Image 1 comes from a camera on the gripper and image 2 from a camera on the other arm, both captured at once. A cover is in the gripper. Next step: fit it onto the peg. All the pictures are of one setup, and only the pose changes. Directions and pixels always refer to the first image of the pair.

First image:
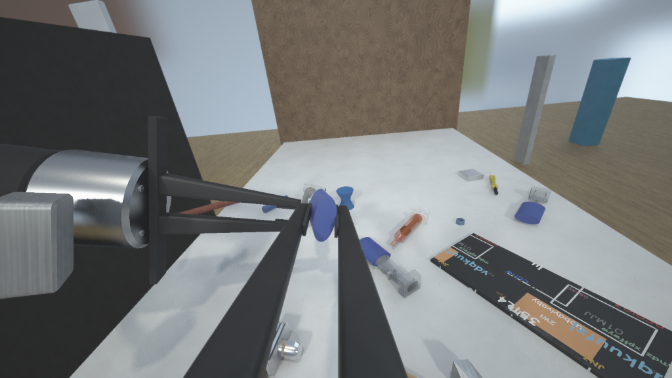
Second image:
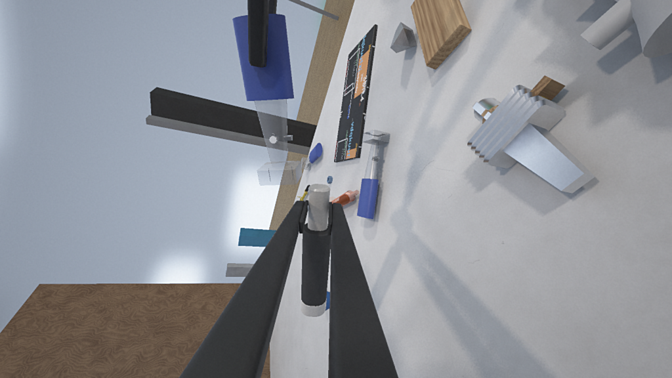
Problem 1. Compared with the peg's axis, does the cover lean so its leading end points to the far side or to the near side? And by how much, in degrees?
7° to the far side

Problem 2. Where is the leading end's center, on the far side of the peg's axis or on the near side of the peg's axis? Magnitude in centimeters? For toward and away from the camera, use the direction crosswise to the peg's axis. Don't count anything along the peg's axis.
2.17 cm to the near side

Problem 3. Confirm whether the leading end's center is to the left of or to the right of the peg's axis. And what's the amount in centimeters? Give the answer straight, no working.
0.24 cm right

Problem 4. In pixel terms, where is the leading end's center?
[312, 197]

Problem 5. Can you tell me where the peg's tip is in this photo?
[307, 221]

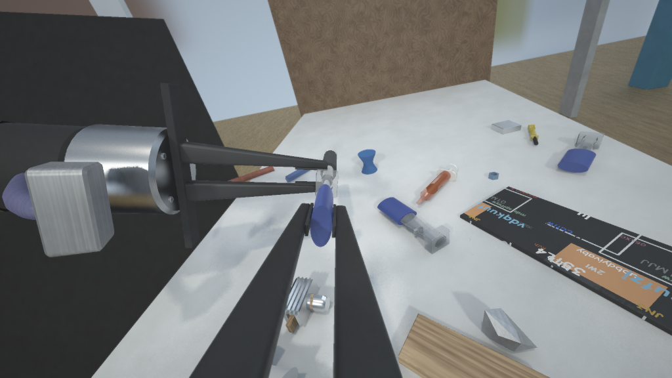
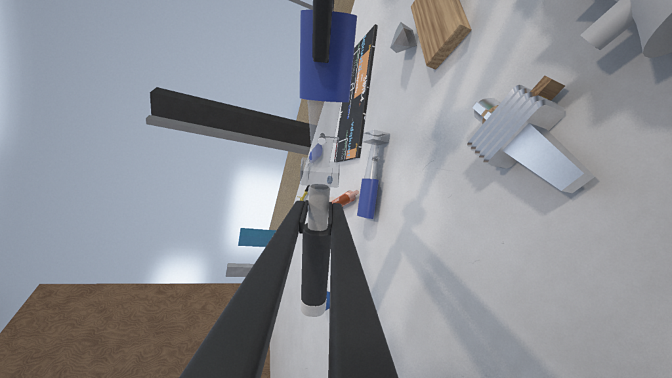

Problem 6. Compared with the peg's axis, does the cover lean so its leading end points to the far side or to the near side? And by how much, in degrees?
0°

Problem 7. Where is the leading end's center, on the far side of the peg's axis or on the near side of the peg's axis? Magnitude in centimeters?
0.00 cm

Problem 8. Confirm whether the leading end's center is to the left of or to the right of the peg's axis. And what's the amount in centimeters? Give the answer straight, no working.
0.00 cm

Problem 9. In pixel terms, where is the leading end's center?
[327, 181]

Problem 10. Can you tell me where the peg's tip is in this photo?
[327, 180]
